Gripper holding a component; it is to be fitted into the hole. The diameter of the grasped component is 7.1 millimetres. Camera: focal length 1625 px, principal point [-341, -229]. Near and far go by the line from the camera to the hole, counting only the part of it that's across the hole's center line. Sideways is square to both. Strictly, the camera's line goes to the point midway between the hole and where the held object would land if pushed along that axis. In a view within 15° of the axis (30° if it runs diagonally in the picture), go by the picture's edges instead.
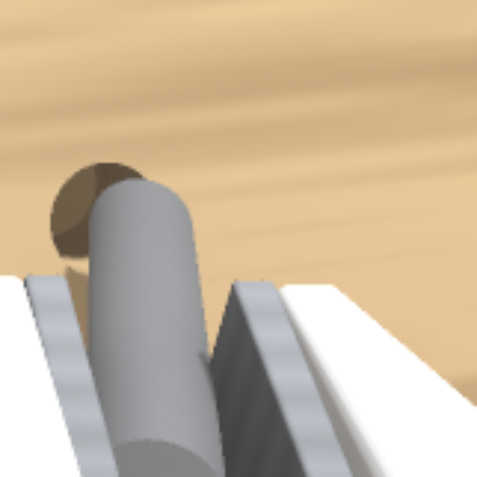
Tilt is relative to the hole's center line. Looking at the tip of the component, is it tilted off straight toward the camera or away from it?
Away
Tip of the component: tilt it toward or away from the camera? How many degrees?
Toward, 15°
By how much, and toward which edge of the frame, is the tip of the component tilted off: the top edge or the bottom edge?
19° toward the top edge
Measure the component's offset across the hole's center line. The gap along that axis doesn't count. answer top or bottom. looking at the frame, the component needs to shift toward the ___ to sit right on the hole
bottom
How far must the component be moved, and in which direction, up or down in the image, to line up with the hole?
1.0 mm down
